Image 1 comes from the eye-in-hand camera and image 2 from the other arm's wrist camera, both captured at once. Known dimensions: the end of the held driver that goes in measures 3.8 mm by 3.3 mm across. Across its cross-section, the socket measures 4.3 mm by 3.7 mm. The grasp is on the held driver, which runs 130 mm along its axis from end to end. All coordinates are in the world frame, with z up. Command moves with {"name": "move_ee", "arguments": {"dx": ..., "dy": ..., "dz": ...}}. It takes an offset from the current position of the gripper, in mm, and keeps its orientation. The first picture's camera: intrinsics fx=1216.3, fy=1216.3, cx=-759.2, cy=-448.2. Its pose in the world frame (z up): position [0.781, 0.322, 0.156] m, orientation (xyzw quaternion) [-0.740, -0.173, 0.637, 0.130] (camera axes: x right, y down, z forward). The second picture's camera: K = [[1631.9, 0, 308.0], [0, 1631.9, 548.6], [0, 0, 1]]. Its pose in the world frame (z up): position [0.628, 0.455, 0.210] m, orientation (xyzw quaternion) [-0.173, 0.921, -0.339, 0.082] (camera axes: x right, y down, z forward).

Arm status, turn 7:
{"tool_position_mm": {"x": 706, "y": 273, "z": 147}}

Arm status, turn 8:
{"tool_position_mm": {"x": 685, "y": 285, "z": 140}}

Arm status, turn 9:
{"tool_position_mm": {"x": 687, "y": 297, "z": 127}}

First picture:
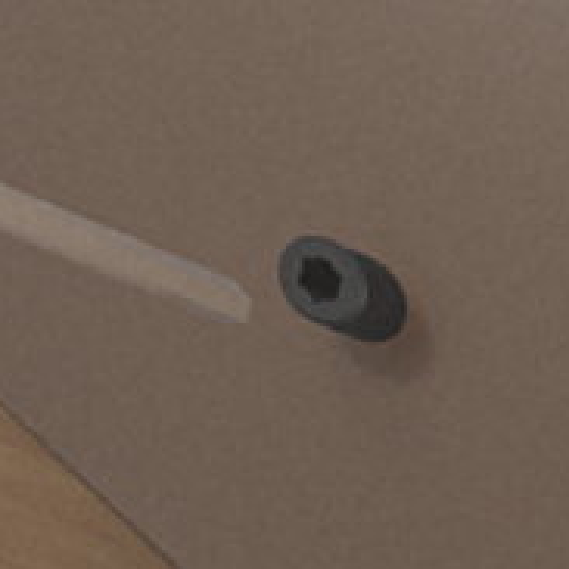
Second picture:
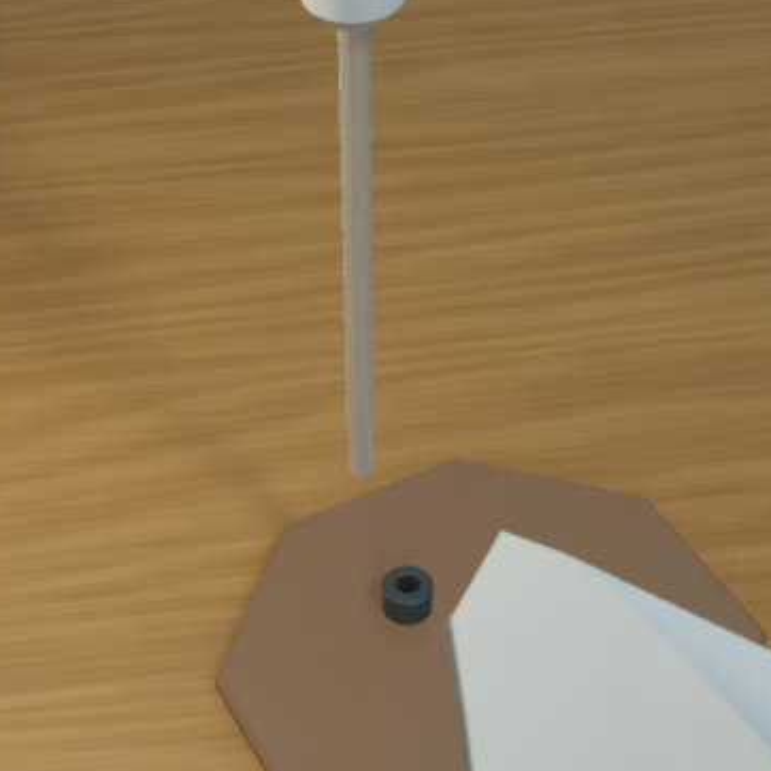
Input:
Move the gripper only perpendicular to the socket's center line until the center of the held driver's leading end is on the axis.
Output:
{"name": "move_ee", "arguments": {"dx": -9, "dy": 3, "dz": 0}}
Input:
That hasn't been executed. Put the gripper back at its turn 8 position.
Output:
{"name": "move_ee", "arguments": {"dx": -2, "dy": -12, "dz": 13}}
